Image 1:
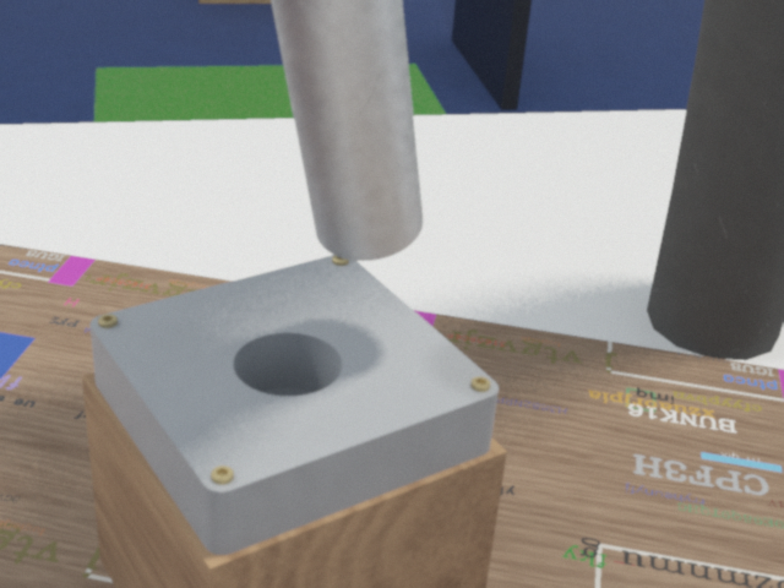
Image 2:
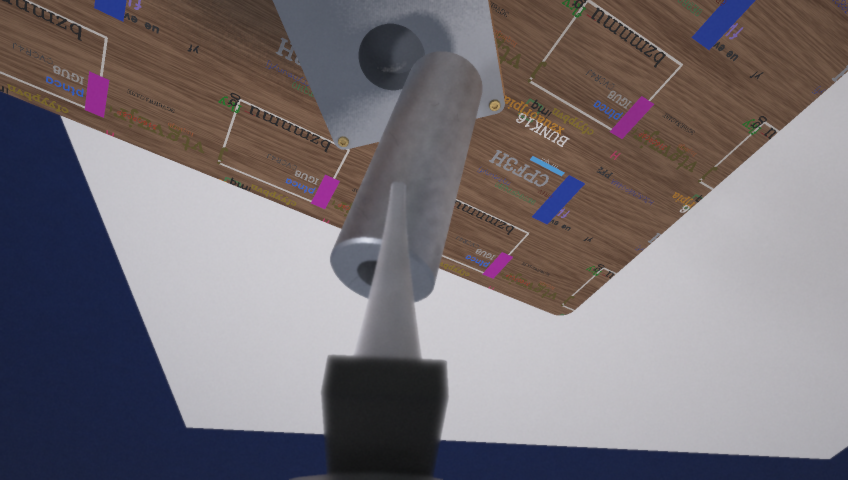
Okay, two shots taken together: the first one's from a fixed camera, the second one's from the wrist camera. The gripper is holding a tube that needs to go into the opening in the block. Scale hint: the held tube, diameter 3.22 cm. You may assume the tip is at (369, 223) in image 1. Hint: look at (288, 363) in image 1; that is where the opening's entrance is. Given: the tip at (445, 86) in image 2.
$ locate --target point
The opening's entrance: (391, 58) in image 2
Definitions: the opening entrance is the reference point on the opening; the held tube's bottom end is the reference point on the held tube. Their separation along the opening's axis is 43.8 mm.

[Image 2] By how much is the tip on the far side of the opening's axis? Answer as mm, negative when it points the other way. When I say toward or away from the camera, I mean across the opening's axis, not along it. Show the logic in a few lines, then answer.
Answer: Image 2: tip at (445, 86), opening at (391, 58)
Image 1: tip at (369, 223), opening at (288, 363)
Let g be the gap along the axis, d the offset away from image 2's camera, and s the offset to the right in image 2
s ≈ 24.7 mm
In image 2 it looks 7.8 mm out along the axis: 0.35 g + 0.93 d - 0.13 s = 7.8
In image 1 it looks 41.5 mm out along the axis: 0.81 g - 0.57 d + 0.13 s = 41.5
Solving: g = 44.0 mm, d = -4.7 mm
=> -4.7
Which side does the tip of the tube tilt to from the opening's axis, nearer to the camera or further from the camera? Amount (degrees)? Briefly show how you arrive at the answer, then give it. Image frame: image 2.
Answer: If it were straight, the tube would be seen about 23° from end-on
It's seen about 34° from end-on
Its rear end leans 34 - 23 = 11° further from the camera, so its tip points nearer to the camera
=> nearer, 11 degrees
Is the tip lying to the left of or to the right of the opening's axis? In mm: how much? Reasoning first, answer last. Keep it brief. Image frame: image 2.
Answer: Tip at (445, 86), opening at (391, 58)
Gap along the axis ≈ 43.8 mm
Pushed straight in, it lands at (441, 50)
Its miss has a component of 49.7 px to the right
Scale that way ≈ 2.01 px/mm
Offset = 49.7 / 2.01 = 24.7 mm
=> right, 24.7 mm
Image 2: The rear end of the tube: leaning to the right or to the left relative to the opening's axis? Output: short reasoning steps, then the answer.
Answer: Tip at (445, 86)
50 mm back along its center line: (419, 163)
If it were straight, that would be at (450, 146)
The difference has a component of 30.0 px to the left
At about 2.81 px/mm, that's 30.0 / 2.81 = 10.7 mm
Its rear end leans asin(10.7 / 50) = 12° that way, so its tip points to the right
=> left
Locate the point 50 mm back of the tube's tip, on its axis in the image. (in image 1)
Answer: (348, 81)
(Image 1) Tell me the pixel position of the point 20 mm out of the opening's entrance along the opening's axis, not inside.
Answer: (289, 308)
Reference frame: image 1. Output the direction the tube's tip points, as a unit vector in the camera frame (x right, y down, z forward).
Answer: [0.09, 0.71, 0.70]
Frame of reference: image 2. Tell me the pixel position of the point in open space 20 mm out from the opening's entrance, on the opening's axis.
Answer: (389, 74)
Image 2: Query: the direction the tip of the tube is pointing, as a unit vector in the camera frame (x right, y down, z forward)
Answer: [0.21, -0.75, 0.63]
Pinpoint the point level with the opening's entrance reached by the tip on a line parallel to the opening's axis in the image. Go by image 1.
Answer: (361, 345)
